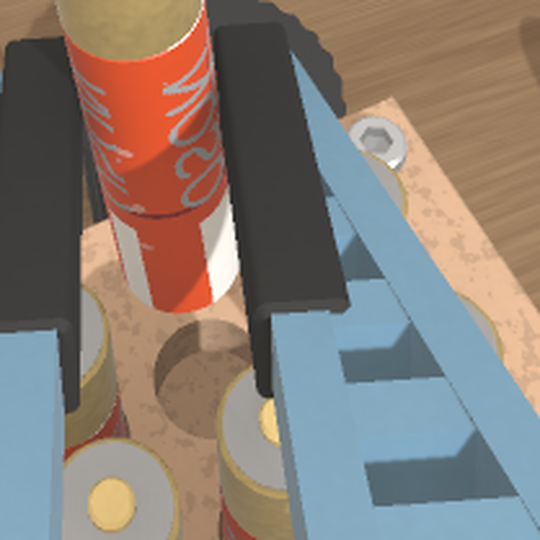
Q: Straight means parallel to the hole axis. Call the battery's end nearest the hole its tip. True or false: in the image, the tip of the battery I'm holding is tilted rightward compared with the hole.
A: True

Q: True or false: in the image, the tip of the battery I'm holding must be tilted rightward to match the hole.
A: False

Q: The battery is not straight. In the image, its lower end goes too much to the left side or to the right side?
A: right

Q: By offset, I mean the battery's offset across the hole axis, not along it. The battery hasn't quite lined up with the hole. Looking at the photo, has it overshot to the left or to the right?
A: It has overshot to the left.

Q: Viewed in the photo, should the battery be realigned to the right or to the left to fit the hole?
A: Right
